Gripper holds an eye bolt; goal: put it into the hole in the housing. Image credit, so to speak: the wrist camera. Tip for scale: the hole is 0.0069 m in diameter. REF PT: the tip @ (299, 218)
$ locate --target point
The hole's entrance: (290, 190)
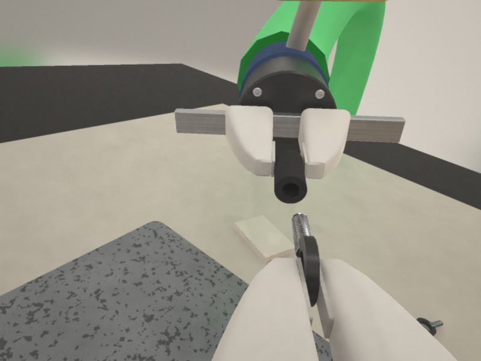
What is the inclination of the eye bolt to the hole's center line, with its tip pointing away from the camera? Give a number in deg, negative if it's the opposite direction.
-1
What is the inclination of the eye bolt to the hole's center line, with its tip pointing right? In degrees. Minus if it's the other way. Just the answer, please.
-1
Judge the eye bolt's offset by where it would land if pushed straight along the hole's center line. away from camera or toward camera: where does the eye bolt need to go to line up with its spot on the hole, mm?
toward camera, 5.5 mm
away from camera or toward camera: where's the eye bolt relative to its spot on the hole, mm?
away from camera, 5.5 mm
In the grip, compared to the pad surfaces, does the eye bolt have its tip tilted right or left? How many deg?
3° right
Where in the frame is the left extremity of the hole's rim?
(281, 191)
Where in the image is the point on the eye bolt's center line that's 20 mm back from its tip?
(305, 259)
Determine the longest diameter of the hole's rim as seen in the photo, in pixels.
18
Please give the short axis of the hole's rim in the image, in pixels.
15
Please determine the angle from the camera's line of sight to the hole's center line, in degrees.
33
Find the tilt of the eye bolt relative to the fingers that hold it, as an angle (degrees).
4
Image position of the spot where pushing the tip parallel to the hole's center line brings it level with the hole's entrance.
(297, 201)
